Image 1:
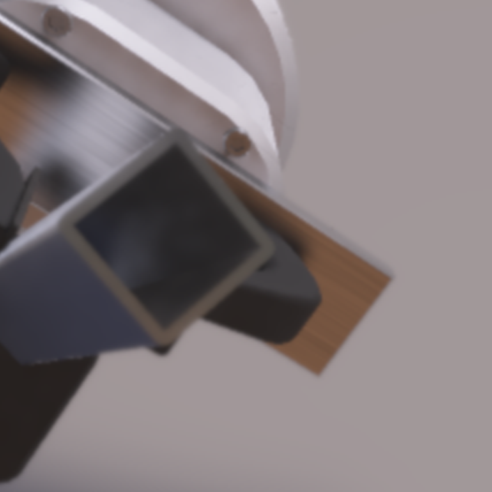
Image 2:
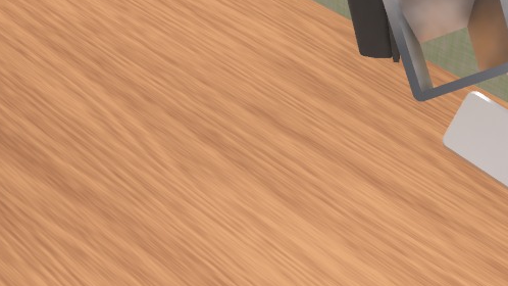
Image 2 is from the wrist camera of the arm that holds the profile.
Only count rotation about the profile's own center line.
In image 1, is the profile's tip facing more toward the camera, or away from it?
Toward
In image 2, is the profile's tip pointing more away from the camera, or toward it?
Away
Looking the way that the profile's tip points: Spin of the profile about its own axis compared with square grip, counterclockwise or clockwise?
Counterclockwise
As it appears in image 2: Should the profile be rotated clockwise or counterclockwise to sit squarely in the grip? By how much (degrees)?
19° clockwise
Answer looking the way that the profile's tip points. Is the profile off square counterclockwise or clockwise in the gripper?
Counterclockwise
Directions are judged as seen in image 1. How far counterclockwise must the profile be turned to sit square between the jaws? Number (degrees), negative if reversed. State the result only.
19
